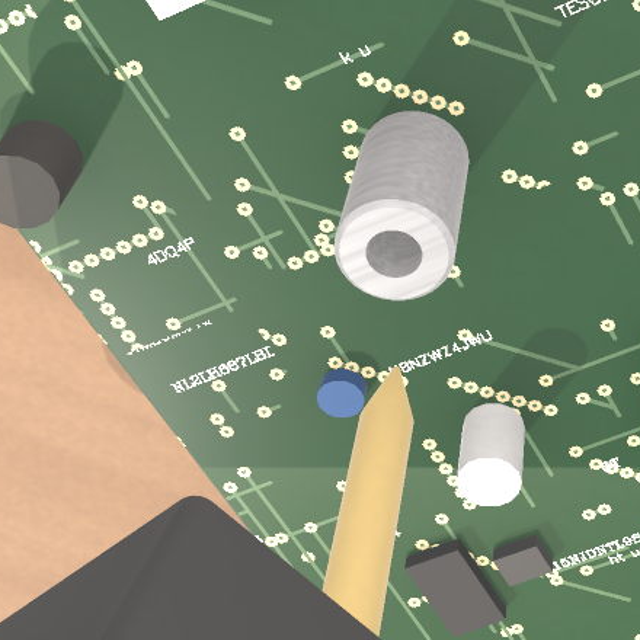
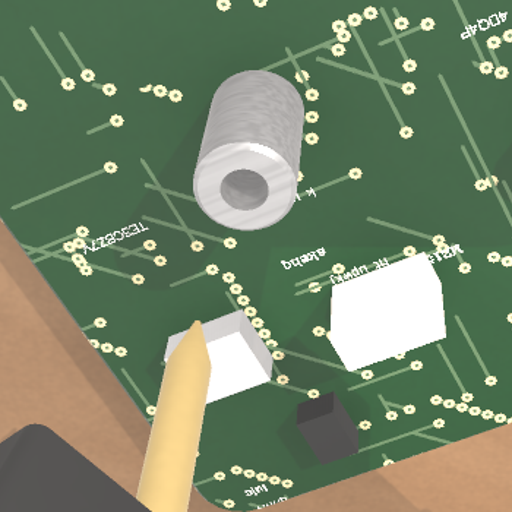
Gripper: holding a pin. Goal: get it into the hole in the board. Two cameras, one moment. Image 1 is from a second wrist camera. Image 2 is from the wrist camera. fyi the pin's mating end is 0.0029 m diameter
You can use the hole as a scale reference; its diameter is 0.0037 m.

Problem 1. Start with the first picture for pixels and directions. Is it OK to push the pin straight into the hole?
Not yet. Shift the pin 1.5 mm to the left and 2.0 mm away from the viewer. Then push it straight in.
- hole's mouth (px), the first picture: [394, 254]
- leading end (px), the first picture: [396, 369]
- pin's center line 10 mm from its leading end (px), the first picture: [372, 496]
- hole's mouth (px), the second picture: [244, 190]
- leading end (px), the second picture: [197, 322]
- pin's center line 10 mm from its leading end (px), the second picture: [176, 431]
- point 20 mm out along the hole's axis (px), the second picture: [214, 365]
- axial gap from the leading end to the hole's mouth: 13.9 mm
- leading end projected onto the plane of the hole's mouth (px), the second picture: [220, 207]
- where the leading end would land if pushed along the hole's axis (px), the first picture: [422, 233]
